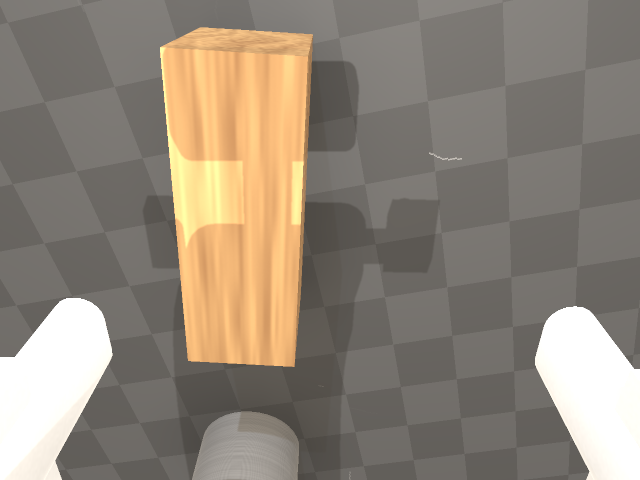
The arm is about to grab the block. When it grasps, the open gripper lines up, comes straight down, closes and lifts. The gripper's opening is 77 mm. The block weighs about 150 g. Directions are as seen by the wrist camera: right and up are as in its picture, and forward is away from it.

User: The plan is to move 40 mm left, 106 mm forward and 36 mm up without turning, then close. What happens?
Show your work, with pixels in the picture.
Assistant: Open fingertips: [119, 188] and [317, 192]
Their height above the table: 21 mm
Way in: clear.
The fingers overlap it by 31 mm from their tips.
Width at the pads: 41 mm
Once gripped, the pads press on it head-on.
Weight: about 150 g
Center of mass: [248, 201], 3 mm horizontally from the middle of where it's gripped
The pads can hold that.
Answer: It's held firmly, and lifts cleanly.
